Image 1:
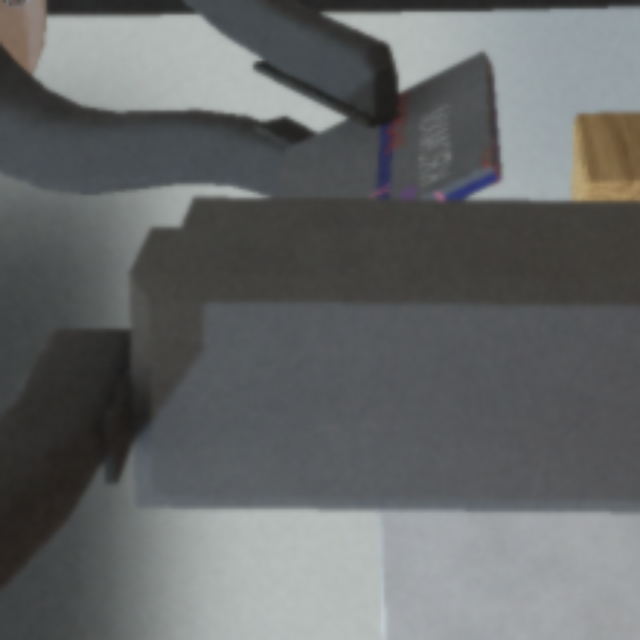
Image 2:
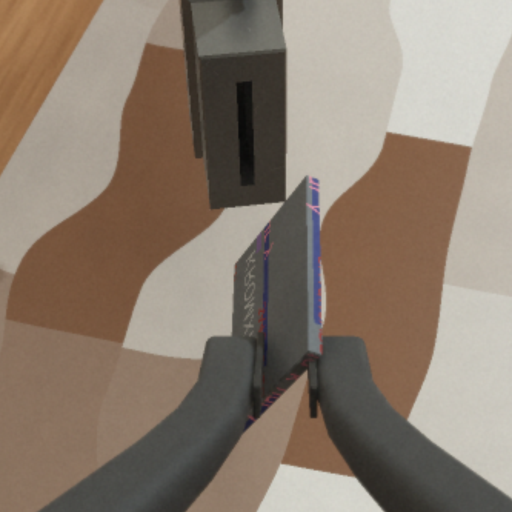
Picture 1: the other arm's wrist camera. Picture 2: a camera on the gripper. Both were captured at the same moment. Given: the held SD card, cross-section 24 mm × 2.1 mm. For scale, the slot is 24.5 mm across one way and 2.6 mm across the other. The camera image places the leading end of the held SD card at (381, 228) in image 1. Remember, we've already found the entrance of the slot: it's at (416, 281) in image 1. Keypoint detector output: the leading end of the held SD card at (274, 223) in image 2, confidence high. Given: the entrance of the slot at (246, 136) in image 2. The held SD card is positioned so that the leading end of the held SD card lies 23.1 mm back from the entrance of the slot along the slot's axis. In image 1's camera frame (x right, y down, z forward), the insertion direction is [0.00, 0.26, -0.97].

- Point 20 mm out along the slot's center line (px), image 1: (417, 218)
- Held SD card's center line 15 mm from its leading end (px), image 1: (384, 167)
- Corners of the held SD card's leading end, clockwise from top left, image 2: (306, 173), (318, 178), (246, 267), (234, 263)
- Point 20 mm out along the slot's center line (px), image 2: (261, 223)
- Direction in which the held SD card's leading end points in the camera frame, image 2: [0.00, -0.79, 0.61]
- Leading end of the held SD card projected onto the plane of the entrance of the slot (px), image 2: (256, 121)
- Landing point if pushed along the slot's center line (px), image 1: (375, 302)

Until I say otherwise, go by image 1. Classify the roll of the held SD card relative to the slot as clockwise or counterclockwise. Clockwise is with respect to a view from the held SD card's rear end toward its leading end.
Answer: Clockwise

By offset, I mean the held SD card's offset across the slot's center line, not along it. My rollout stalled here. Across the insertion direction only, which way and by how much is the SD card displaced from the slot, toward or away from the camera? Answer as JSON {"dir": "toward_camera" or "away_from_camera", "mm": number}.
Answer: {"dir": "away_from_camera", "mm": 1.9}

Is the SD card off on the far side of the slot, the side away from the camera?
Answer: Yes

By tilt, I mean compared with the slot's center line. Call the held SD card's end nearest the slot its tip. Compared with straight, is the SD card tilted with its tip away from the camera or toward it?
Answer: It's tilted with its tip away from the camera.

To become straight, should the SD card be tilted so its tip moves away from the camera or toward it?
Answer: It should be tilted so its tip moves toward the camera.

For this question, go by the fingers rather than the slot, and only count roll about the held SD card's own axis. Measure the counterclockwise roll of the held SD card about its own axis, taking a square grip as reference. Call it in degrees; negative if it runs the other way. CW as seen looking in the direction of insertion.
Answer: -28.4

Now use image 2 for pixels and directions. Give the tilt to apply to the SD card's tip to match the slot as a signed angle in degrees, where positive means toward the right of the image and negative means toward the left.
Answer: -8.3°

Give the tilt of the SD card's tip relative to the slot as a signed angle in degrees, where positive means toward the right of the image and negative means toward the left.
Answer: +8.3°

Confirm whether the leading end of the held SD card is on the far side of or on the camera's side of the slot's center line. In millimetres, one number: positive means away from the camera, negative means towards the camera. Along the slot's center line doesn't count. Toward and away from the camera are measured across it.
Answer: -3.1

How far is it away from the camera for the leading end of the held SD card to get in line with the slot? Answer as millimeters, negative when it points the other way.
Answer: 3.1
